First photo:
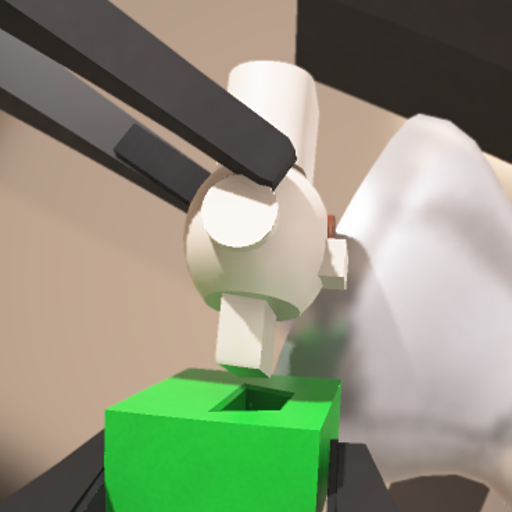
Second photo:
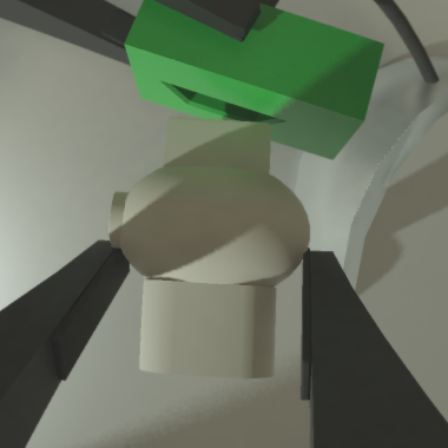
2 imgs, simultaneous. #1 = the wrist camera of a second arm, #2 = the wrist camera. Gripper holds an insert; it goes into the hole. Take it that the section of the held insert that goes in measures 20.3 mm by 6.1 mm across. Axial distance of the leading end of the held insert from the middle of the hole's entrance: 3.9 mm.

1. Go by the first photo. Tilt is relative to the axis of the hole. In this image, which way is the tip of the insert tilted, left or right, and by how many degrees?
Left, 2 degrees

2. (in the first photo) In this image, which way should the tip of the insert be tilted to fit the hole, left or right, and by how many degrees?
Right, 2 degrees

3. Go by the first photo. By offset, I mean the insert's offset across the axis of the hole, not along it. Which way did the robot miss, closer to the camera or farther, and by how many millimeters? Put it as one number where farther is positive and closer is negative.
+1.1 mm

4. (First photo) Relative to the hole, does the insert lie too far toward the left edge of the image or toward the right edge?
It lies too far toward the left edge.

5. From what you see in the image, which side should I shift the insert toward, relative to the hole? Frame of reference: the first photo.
The right

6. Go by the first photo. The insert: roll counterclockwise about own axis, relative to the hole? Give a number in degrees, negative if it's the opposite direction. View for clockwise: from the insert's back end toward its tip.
0

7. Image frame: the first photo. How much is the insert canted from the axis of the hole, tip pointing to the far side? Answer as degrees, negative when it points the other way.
-14
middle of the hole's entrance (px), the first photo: (258, 398)
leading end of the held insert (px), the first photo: (246, 372)
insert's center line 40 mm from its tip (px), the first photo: (270, 140)
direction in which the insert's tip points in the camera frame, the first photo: [-0.07, 0.97, -0.23]
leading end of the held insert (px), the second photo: (219, 124)
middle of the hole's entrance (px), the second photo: (222, 108)
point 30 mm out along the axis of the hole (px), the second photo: (174, 248)
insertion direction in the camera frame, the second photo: [0.27, -0.90, 0.35]
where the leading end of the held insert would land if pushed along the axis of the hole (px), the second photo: (225, 106)
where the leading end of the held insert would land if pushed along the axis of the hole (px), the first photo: (245, 396)

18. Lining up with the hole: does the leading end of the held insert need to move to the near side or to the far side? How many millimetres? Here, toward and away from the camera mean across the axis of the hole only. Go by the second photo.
far side, 2.2 mm

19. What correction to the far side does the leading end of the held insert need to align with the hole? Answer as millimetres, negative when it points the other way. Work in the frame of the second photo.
2.2
